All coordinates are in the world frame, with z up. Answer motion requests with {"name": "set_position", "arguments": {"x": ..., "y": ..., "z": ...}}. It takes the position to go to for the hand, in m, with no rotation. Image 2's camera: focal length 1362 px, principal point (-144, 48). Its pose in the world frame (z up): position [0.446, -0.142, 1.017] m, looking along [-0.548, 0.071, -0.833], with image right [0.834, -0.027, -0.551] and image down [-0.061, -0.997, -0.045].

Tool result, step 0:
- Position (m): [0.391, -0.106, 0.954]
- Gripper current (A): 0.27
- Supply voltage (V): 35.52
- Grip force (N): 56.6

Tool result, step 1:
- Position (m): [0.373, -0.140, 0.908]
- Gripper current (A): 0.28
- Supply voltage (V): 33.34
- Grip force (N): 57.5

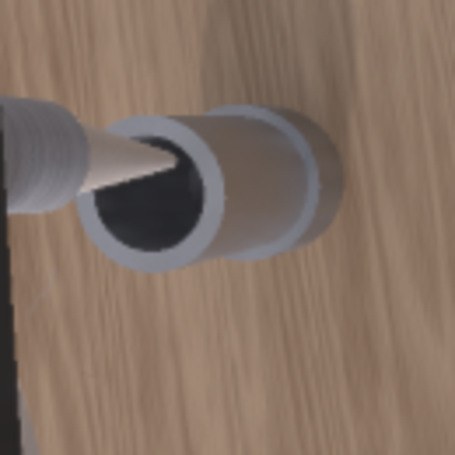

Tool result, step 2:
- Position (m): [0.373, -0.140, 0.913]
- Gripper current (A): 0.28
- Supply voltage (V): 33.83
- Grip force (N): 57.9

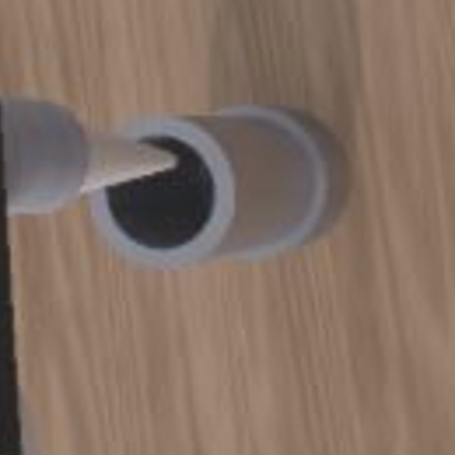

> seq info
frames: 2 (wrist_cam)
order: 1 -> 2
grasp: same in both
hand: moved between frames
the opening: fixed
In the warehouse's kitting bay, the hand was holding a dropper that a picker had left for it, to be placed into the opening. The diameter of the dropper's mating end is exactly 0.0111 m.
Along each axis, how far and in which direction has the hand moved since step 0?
[-0.018, -0.034, -0.041]
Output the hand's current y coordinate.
-0.140
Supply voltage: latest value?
33.83 V
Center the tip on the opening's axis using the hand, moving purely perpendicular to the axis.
{"name": "set_position", "arguments": {"x": 0.368, "y": -0.145, "z": 0.913}}
